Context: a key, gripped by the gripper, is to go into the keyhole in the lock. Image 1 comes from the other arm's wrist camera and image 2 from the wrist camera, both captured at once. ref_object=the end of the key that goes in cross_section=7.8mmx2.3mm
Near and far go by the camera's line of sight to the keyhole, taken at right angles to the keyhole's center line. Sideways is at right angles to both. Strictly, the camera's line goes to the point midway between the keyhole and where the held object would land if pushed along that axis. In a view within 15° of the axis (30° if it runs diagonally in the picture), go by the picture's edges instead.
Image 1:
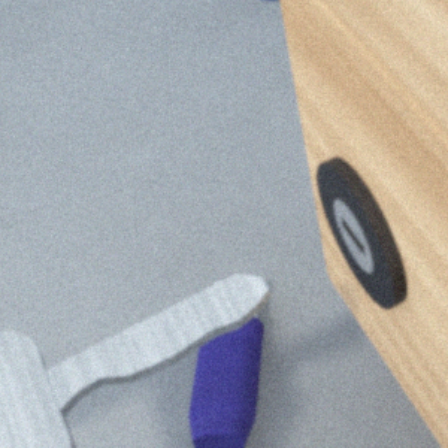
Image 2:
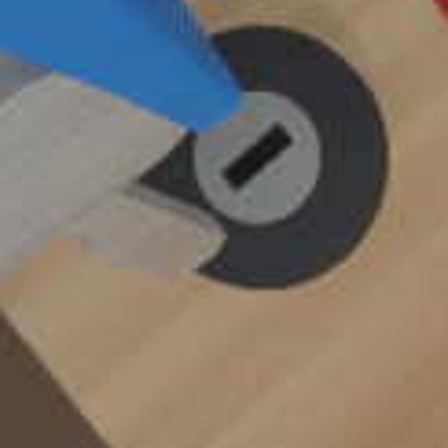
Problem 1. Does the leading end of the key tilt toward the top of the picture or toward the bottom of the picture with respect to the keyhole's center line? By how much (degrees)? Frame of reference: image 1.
Up, 1.0°
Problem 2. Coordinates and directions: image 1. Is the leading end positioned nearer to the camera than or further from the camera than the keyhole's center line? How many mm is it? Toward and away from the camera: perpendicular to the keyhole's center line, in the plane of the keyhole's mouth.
Nearer, 11.7 mm
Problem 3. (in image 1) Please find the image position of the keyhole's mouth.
(353, 236)
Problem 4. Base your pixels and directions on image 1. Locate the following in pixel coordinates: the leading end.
(266, 286)
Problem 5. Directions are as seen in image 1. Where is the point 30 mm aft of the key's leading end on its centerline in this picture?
(75, 385)
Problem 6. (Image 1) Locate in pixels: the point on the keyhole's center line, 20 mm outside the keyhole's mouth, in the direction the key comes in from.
(246, 288)
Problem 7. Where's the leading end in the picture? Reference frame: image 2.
(197, 253)
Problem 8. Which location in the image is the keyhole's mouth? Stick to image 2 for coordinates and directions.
(257, 157)
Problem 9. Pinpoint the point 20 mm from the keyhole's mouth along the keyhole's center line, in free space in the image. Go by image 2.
(199, 127)
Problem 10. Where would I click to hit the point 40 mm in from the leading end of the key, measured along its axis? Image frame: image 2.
(27, 192)
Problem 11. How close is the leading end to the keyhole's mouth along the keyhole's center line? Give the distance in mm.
18.6 mm
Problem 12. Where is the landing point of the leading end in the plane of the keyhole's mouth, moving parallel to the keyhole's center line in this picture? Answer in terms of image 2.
(251, 269)
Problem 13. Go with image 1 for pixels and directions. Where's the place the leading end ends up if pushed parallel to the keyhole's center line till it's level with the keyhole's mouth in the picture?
(372, 234)
